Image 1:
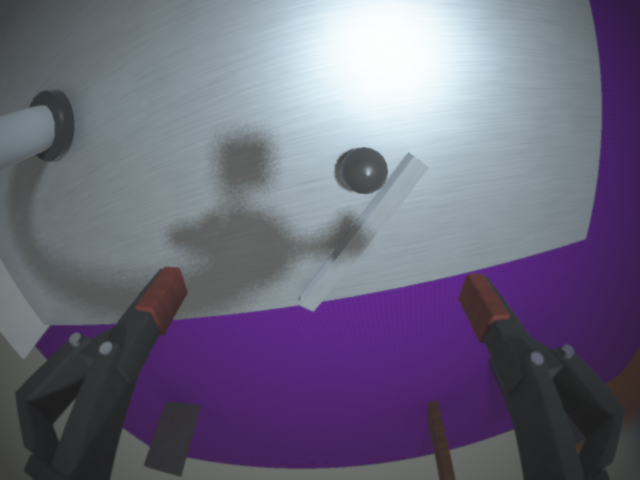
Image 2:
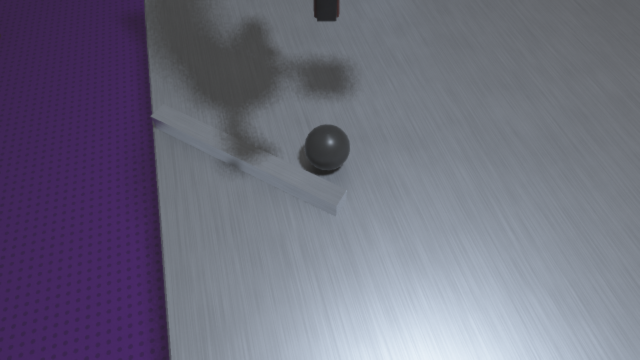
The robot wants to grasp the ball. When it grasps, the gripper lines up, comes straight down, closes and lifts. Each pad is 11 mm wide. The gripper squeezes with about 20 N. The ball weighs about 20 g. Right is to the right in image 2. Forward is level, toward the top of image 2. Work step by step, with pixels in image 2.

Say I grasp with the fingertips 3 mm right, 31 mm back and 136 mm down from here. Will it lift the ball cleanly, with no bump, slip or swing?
Open fingertips: (325, 88) and (329, 189)
Their height above the table: 35 mm
Way in: clear.
The fingers overlap it by 5 mm from their tips.
They meet a corner or a slope.
That's too steep for friction to hold.
Answer: No.
